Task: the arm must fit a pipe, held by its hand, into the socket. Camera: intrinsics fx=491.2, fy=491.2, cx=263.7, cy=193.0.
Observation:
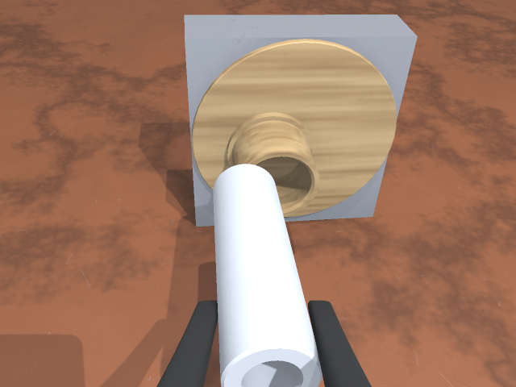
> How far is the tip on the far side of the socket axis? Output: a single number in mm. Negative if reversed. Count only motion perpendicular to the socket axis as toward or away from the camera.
-6.5

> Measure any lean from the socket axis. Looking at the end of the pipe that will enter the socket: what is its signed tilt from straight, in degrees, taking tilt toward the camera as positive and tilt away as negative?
-8°
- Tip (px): (244, 191)
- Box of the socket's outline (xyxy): [244, 159, 312, 212]
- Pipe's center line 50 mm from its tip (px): (256, 275)
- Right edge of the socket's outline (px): (311, 180)
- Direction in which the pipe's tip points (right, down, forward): [-0.11, -0.52, 0.85]
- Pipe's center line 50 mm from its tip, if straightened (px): (260, 290)
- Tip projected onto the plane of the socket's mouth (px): (243, 181)
